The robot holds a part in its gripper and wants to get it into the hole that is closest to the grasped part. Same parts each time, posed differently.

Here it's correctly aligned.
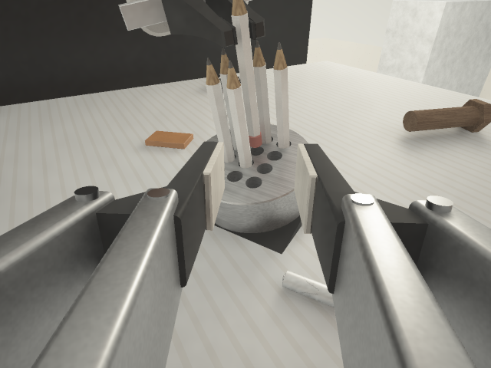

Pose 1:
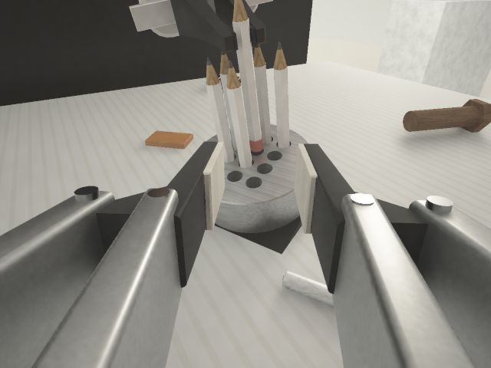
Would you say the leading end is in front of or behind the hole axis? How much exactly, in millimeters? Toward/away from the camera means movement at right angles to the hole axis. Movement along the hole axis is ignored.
In front, 1.4 mm

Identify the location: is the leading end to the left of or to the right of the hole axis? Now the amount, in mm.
Right, 0.5 mm

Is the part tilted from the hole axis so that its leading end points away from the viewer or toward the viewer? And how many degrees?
Toward, 1.0°
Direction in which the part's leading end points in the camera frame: [0.12, 0.73, 0.67]

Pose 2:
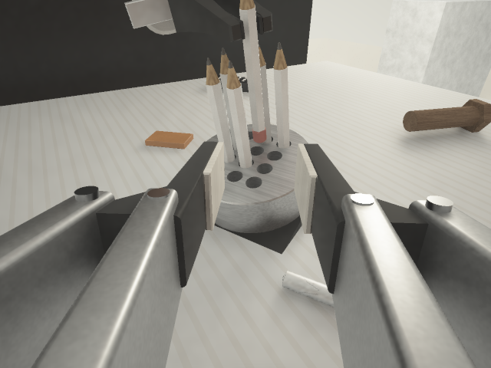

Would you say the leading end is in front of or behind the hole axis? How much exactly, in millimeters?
Behind, 2.5 mm

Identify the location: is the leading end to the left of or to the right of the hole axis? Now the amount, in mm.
Right, 3.9 mm

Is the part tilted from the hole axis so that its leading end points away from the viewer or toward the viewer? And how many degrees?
Away, 1.0°
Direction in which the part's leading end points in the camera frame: [0.11, 0.71, 0.70]

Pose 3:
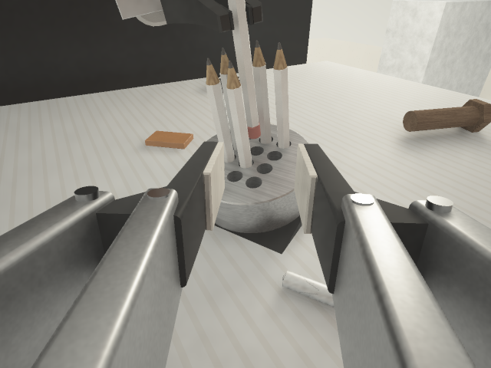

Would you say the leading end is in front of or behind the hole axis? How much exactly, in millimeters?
In front, 0.1 mm

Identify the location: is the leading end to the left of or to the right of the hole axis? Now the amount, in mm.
Left, 0.3 mm

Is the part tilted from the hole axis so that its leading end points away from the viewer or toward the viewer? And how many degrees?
Away, 0.3°
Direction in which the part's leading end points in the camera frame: [0.12, 0.71, 0.69]

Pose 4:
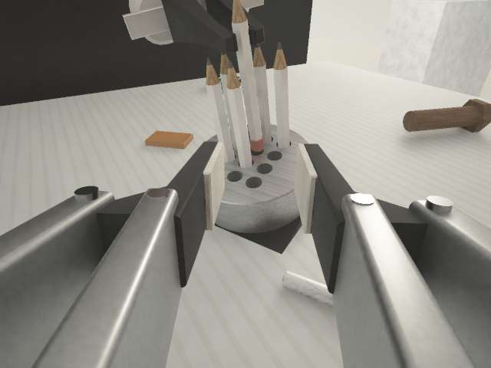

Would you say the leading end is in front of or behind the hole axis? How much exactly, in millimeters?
Behind, 0.5 mm

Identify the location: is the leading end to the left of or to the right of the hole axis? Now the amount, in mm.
Right, 1.4 mm

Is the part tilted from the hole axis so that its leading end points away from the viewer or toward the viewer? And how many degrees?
Toward, 1.1°
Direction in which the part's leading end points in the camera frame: [0.14, 0.73, 0.67]

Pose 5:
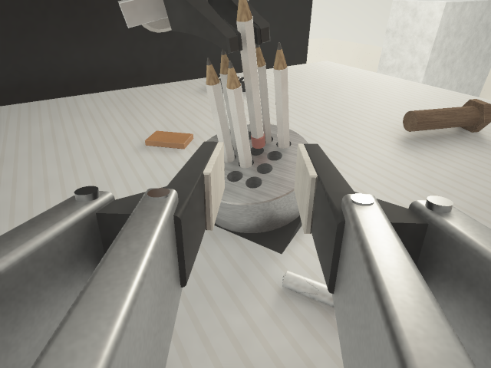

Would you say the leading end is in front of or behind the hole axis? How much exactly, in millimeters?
Behind, 0.5 mm

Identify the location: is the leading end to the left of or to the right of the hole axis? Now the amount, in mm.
Right, 2.4 mm

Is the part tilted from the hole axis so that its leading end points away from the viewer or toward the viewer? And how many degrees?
Away, 3.6°
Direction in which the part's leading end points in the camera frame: [0.11, 0.67, 0.73]

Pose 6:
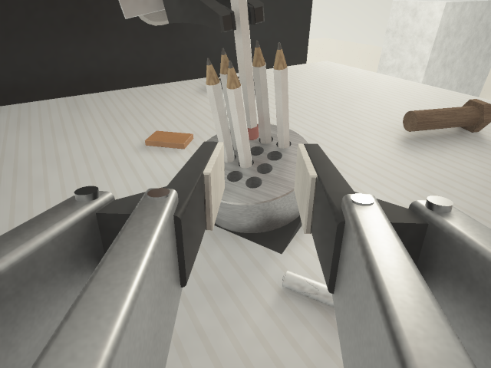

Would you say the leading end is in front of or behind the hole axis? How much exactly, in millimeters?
Behind, 0.1 mm

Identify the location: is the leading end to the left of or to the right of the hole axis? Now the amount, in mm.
Left, 1.9 mm

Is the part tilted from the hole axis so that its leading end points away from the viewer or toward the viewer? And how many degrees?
Toward, 2.0°
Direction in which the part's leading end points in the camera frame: [0.09, 0.74, 0.66]
